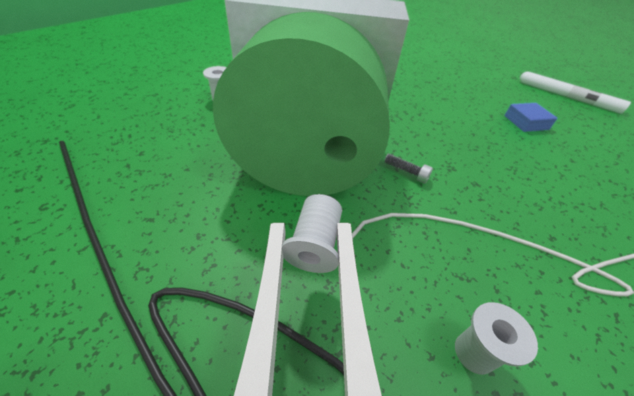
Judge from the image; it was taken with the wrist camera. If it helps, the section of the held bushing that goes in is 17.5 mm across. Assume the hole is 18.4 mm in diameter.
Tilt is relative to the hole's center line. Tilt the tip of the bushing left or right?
Left

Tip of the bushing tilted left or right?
Right

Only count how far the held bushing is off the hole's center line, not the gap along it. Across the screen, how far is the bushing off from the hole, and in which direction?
4.4 mm to the left

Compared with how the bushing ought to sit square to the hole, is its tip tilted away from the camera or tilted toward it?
Toward it

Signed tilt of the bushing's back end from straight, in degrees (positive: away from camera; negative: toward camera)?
+4°

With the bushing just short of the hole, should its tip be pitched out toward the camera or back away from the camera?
Back away from the camera
